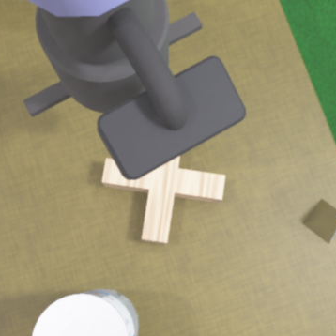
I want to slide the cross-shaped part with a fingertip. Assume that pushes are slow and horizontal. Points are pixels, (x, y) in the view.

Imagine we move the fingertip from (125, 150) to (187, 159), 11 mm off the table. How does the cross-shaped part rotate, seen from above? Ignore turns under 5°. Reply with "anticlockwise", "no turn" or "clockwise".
clockwise
